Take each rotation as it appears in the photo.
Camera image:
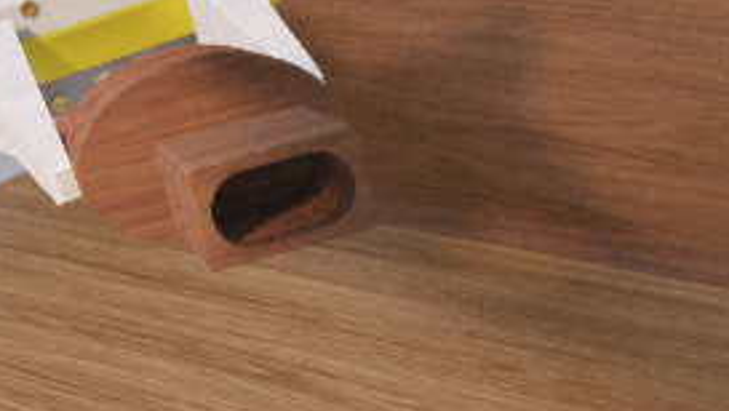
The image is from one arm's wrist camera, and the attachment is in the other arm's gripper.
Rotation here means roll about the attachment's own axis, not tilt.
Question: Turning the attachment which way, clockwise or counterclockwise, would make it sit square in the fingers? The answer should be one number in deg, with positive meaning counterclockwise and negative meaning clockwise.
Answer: 4.8
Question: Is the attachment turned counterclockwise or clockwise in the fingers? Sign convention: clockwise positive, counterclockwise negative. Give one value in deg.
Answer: 4.8
